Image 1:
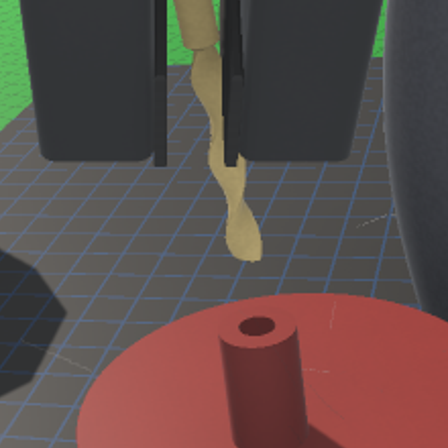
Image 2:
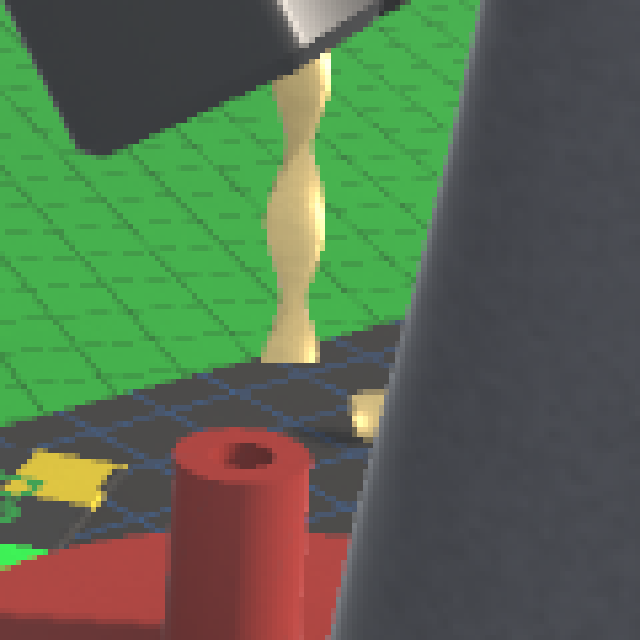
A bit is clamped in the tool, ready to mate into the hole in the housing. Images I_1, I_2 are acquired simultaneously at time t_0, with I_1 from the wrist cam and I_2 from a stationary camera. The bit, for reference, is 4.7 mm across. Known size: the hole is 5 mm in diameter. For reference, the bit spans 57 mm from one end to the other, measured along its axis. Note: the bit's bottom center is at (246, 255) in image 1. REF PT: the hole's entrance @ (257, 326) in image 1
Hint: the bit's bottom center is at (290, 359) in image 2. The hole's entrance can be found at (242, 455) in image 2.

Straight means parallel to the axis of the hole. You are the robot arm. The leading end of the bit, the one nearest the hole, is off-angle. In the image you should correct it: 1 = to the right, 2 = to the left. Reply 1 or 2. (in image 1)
2
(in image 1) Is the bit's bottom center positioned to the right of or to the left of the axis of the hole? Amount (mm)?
0.2 mm left
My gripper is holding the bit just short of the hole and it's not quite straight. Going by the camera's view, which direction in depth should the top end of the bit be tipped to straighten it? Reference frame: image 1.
Away from the camera
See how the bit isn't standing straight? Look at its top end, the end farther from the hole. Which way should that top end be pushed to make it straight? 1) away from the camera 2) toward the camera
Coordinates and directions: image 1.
1
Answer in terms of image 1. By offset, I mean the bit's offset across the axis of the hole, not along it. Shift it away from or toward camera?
Toward
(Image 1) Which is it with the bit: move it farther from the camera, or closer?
Move it closer to the camera, 3.7 mm.
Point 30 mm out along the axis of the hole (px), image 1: (231, 117)
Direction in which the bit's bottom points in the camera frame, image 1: [0.21, 0.91, 0.36]
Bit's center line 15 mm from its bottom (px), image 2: (297, 165)
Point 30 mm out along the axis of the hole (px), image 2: (264, 81)
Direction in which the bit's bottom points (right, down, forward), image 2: [-0.04, 1.00, 0.03]
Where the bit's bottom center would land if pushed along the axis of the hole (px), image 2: (283, 467)
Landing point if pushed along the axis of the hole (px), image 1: (253, 312)
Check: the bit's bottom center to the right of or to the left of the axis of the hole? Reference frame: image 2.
Right
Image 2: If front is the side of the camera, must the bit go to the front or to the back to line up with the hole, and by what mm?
To the back, 1.8 mm.
